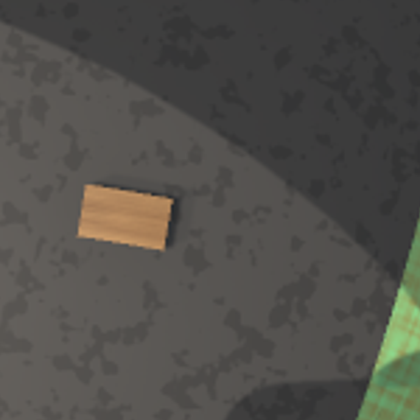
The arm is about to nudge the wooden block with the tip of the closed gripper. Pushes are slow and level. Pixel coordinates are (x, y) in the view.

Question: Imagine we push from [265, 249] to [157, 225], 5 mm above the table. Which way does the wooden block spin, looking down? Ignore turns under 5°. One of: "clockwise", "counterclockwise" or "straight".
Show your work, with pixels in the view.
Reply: In the view, it goes mostly left.
The center of mass is at [123, 217].
The push's line passes through the center of mass.
Pushing left, through the center of mass, slides it with almost no turn.
Answer: straight
